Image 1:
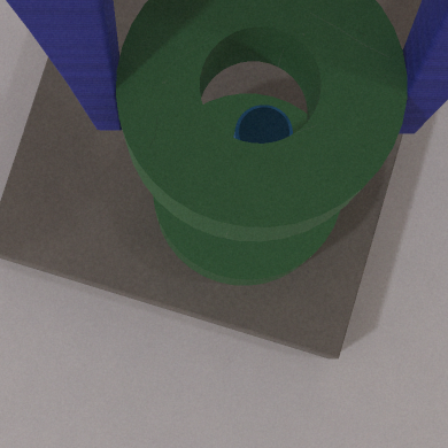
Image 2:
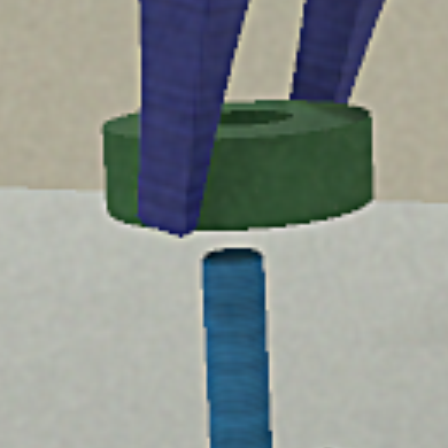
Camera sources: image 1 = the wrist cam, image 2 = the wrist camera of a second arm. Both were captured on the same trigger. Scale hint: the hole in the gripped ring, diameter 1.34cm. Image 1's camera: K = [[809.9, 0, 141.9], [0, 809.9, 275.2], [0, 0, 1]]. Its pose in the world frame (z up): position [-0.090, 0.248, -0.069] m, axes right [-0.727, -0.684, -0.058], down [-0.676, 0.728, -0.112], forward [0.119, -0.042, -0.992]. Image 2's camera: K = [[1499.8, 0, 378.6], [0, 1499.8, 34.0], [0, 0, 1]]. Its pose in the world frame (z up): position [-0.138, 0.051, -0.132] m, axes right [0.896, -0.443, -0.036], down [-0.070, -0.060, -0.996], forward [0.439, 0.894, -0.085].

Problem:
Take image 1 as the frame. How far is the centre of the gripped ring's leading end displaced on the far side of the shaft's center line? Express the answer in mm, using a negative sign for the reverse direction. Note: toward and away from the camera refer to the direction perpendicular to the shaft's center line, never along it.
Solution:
0.0

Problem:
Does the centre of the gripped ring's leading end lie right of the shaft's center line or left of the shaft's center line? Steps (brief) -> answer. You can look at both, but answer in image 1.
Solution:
Bottom at x=252, y=113, shaft at x=264, y=131
Gap along the axis ≈ 5.9 mm
Pushed straight on, it lands at x=249, y=127
Its miss has a component of 15.3 px left
Scale that way ≈ 7.66 px/mm
Offset = 15.3 / 7.66 = 2.0 mm
Final answer: left
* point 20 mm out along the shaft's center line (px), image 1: x=281, y=77
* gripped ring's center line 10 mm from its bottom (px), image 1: x=259, y=85
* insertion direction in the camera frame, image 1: [0.06, 0.11, 0.99]
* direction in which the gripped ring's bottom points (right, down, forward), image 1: [0.06, 0.11, 0.99]
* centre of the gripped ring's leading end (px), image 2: x=241, y=203
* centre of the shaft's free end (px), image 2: x=232, y=254
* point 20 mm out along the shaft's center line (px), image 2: x=224, y=89
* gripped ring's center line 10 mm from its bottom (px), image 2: x=237, y=121
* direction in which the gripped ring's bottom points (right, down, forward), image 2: [0.04, 1.00, 0.08]
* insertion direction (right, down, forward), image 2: [0.04, 1.00, 0.09]
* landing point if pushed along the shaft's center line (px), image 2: x=243, y=250
